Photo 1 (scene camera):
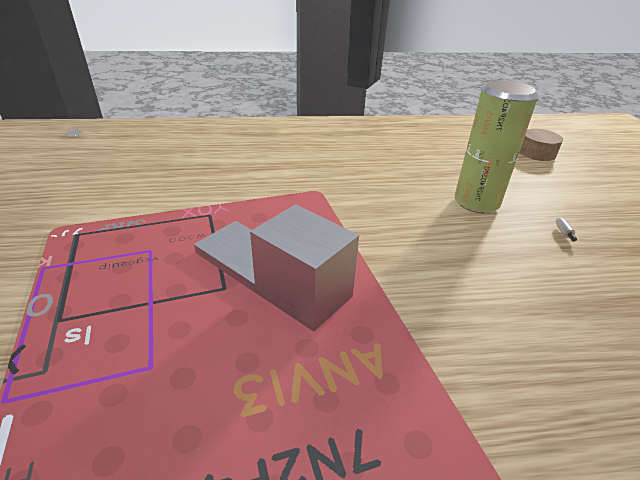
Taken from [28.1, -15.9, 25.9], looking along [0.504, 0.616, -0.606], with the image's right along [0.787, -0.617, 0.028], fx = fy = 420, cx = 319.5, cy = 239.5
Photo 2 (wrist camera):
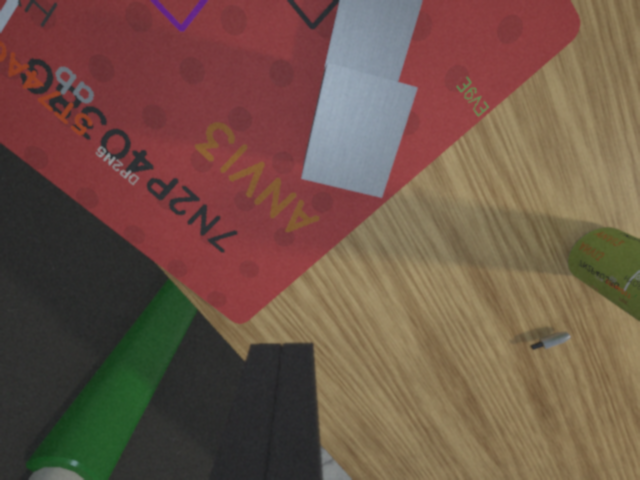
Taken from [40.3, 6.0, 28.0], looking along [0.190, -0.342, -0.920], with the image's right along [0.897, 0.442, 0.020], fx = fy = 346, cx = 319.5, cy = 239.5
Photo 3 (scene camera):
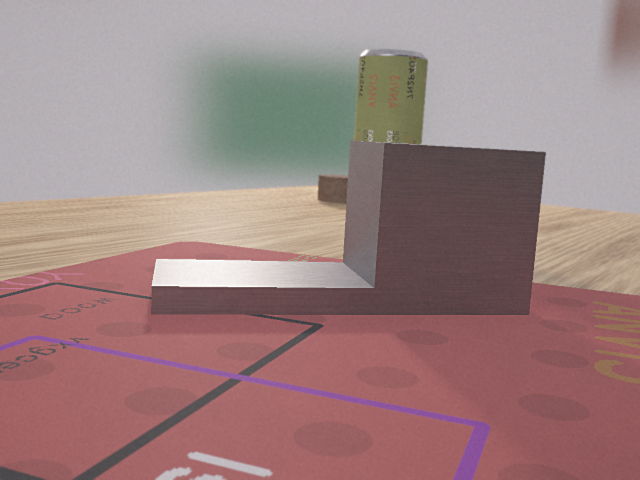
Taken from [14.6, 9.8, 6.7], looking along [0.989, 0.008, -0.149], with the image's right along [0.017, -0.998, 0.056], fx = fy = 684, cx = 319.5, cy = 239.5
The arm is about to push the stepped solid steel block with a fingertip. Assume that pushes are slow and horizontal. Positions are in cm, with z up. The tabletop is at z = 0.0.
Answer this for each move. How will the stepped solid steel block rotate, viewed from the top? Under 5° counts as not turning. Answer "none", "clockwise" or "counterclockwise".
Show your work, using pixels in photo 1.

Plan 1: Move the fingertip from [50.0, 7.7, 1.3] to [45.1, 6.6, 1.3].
Center of mass: [293, 263]
Path: [341, 242] to [306, 268]
Looking along the push, its line passes 0.1 cm left of the center of mass.
That leaves almost no lever to turn it.
Answer: none
